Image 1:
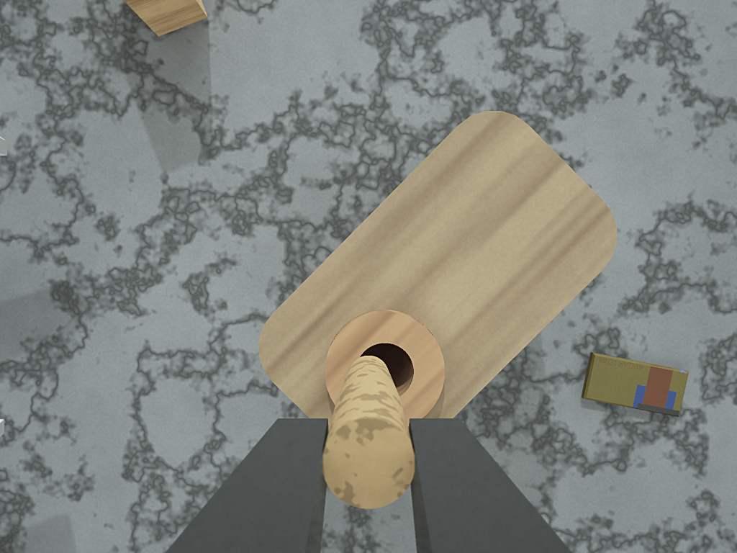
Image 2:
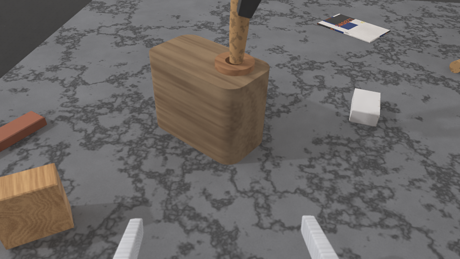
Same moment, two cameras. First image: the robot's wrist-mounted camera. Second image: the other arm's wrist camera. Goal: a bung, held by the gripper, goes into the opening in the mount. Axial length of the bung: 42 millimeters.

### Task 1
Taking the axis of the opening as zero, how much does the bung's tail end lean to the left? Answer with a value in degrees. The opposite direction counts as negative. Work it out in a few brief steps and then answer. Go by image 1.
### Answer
Leading end at (368, 375)
30 mm back along its center line: (368, 429)
If it were straight, that would be at (367, 422)
The difference has a component of 0.7 px to the right
At about 6.75 px/mm, that's 0.7 / 6.75 = 0.1 mm
Its tail end leans asin(0.1 / 30) = 0° that way
So: 0

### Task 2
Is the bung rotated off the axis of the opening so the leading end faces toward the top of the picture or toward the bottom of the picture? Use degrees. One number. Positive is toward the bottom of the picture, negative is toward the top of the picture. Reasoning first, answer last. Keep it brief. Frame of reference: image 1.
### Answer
Leading end at (368, 375)
30 mm back along its center line: (368, 429)
If it were straight, that would be at (367, 422)
The difference has a component of 7.7 px toward the bottom of the picture
At about 6.67 px/mm, that's 7.7 / 6.67 = 1.2 mm
Its tail end leans asin(1.2 / 30) = 2° that way, so its leading end points toward the top of the picture
So: -2

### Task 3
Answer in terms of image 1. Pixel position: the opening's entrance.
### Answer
(384, 371)

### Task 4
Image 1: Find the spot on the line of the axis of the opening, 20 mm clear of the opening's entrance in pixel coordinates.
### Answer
(388, 398)

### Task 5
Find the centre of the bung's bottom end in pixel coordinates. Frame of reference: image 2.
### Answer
(236, 61)

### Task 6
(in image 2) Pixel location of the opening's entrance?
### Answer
(234, 60)

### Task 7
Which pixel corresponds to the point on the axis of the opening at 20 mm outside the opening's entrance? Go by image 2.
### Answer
(235, 29)

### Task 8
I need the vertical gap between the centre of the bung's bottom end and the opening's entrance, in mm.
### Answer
1.3 mm

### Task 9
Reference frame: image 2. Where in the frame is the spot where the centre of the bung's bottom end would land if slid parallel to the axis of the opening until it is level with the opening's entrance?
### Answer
(236, 62)

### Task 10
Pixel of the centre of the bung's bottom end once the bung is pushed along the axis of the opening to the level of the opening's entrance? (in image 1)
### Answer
(368, 374)
